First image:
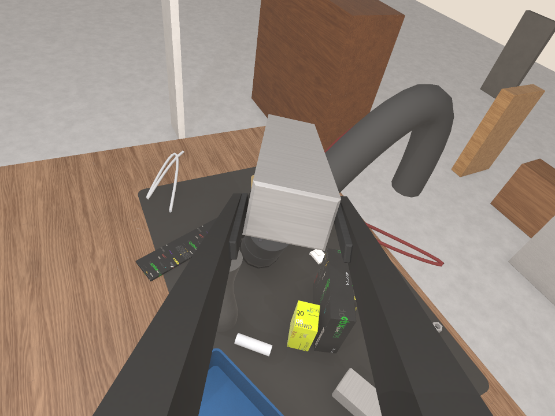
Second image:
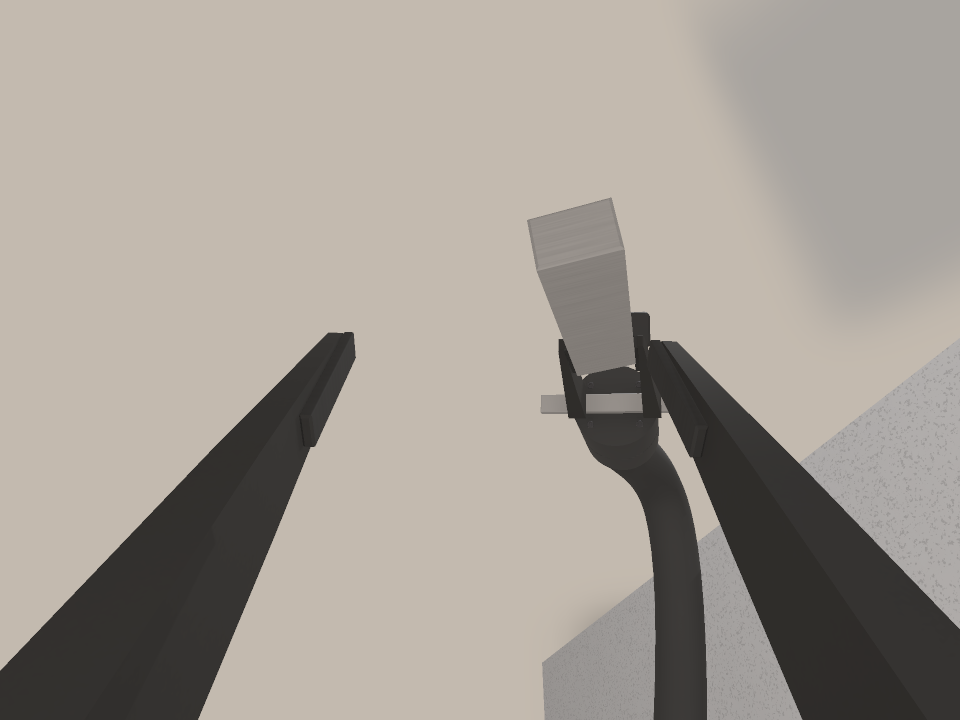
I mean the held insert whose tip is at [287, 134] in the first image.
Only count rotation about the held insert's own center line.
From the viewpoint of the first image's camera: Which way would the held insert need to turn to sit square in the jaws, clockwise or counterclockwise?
counterclockwise
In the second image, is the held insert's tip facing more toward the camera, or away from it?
toward
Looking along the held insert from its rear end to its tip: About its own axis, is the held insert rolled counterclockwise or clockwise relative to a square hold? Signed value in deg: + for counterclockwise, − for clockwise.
-11
